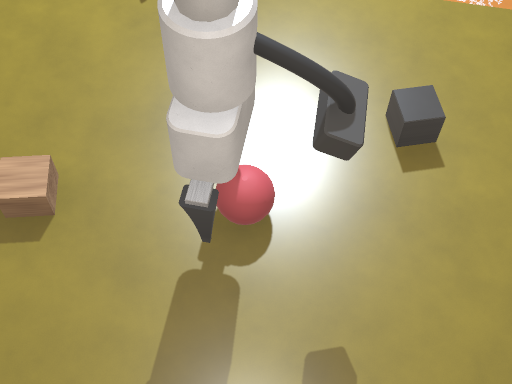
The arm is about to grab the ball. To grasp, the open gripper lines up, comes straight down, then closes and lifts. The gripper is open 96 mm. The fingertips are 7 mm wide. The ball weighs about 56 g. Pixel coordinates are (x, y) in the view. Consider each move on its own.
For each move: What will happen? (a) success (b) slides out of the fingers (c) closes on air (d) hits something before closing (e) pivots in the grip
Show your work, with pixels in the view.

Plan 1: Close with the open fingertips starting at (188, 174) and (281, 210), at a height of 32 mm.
Way in: clear.
The fingers overlap it by 25 mm from their tips.
Width at the pads: 54 mm
Once gripped, the pads press on it about 10° from head-on.
Weight: about 56 g
Center of mass: (244, 194), 4 mm horizontally from the middle of where it's gripped
The pads can hold that.
Answer: a

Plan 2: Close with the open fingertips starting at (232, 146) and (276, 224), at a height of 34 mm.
Way in: clear.
The fingers overlap it by 21 mm from their tips.
Width at the pads: 51 mm
Once gripped, the pads press on it about 20° from head-on.
Weight: about 56 g
Center of mass: (244, 194), 11 mm horizontally from the middle of where it's gripped
The pads can hold that.
Answer: a
